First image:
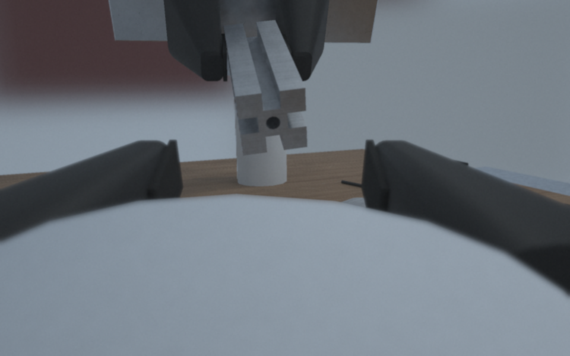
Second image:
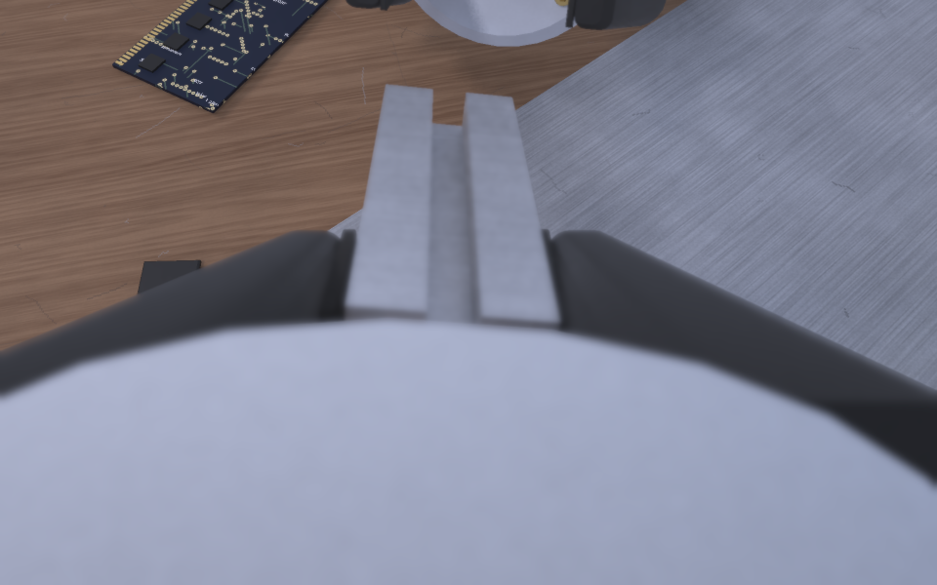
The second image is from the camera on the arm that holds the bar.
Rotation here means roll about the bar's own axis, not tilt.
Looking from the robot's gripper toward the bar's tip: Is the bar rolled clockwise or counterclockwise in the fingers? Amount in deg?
Clockwise, 7 degrees
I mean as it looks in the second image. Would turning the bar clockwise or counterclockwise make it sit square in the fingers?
Counterclockwise
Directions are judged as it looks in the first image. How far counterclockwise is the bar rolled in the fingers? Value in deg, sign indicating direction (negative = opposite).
7
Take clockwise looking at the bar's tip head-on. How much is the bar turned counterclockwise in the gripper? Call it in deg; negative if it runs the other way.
7
